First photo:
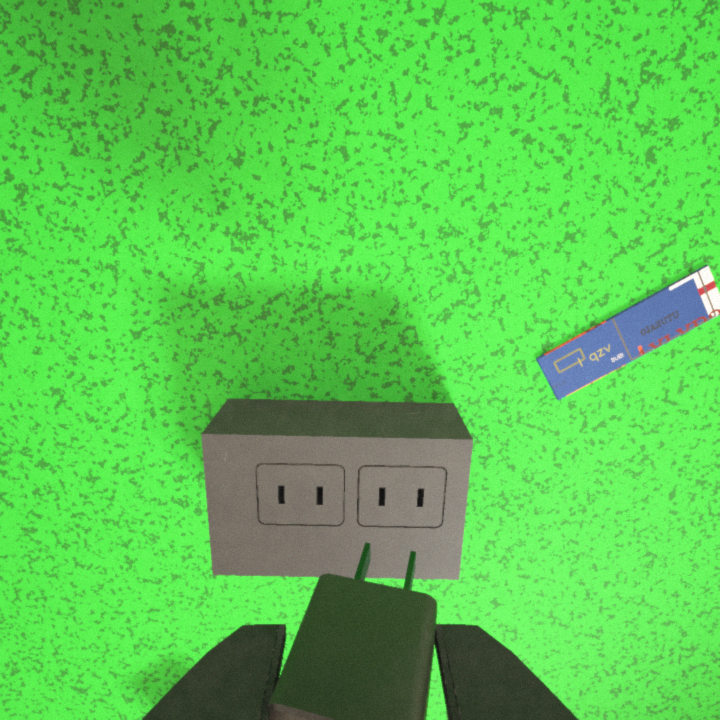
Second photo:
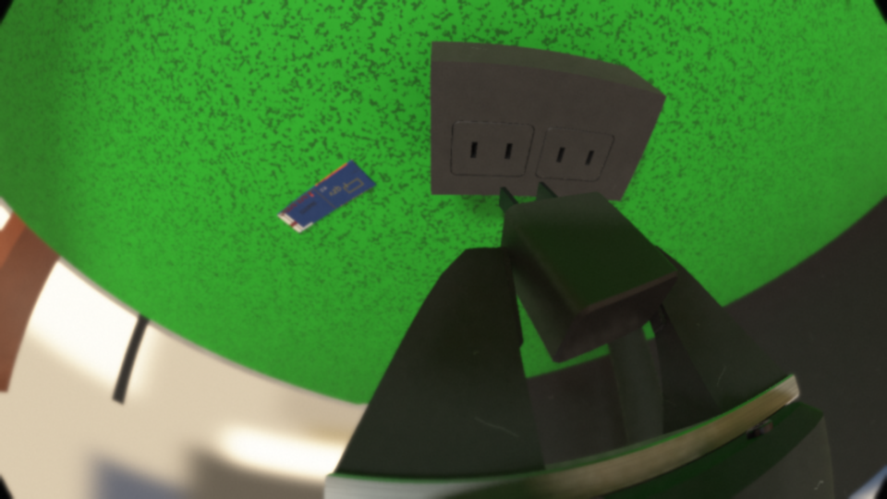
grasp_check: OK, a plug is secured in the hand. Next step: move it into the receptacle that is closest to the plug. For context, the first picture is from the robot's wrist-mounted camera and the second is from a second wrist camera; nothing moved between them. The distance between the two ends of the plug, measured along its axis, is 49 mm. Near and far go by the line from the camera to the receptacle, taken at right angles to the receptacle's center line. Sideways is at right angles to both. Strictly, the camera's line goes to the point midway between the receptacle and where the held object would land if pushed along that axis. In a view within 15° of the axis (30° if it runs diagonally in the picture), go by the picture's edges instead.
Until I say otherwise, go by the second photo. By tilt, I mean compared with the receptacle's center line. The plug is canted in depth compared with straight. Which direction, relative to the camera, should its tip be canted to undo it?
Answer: Toward the camera

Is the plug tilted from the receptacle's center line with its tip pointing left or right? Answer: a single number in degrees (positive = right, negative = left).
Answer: -16

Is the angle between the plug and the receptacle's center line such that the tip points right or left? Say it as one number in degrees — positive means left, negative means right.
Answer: 16
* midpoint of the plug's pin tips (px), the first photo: (390, 554)
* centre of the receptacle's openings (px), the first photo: (401, 497)
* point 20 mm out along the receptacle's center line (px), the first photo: (407, 536)
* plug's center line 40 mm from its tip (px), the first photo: (353, 707)
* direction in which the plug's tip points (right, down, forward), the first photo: [0.25, -0.41, 0.88]
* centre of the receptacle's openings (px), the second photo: (491, 150)
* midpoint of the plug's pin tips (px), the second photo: (520, 192)
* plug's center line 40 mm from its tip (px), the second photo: (599, 290)
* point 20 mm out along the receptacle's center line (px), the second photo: (500, 184)
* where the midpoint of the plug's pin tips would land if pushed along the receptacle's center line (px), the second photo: (505, 147)
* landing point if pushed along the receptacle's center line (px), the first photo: (385, 501)
